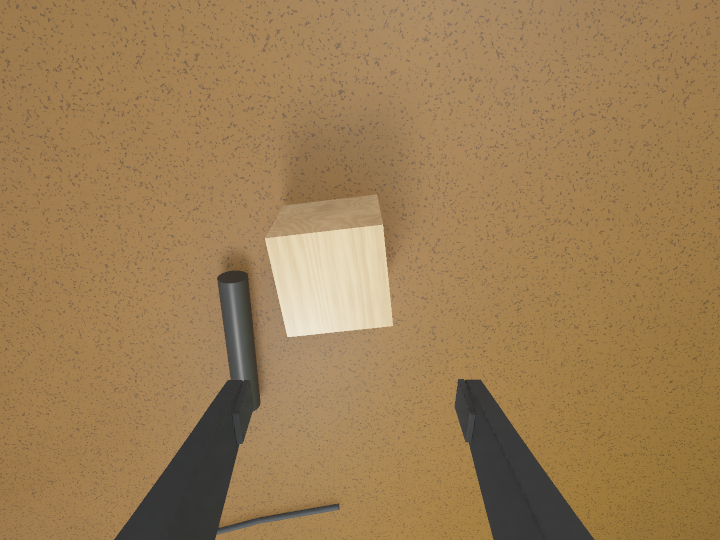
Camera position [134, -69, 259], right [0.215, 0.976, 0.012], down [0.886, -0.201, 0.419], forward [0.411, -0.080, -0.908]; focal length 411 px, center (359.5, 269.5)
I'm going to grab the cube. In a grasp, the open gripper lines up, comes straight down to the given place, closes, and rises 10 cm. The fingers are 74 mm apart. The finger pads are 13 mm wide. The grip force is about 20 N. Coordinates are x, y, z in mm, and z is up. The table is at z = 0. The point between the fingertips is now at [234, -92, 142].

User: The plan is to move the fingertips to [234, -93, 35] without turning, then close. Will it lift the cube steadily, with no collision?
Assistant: No

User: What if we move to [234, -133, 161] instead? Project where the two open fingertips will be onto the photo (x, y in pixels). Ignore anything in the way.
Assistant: [117, 455] and [343, 454]

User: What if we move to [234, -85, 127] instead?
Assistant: [276, 363] and [462, 362]

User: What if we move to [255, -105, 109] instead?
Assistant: [255, 383] and [415, 382]

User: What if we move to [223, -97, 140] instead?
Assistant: [227, 367] and [435, 366]
